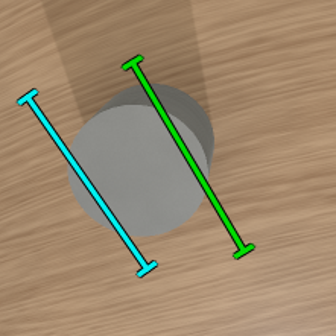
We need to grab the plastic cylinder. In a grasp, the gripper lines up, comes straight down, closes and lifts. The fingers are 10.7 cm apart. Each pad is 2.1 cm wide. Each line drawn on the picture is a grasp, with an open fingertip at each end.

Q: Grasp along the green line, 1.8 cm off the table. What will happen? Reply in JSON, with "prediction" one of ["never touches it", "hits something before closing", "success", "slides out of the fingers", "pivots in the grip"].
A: {"prediction": "success"}
